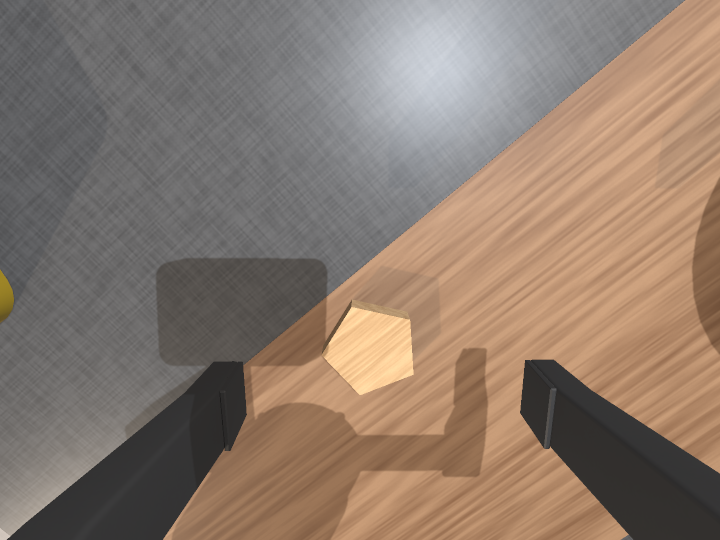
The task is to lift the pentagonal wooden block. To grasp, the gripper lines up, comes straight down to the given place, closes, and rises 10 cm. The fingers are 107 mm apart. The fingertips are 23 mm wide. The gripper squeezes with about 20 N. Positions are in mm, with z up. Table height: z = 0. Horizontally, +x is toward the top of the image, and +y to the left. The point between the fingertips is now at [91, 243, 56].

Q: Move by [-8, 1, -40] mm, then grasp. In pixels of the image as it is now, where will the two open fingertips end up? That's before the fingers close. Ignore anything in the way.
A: [266, 361] and [487, 360]

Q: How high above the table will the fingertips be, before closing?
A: 17 mm

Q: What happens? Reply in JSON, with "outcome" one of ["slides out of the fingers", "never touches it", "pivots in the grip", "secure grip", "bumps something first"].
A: {"outcome": "never touches it"}
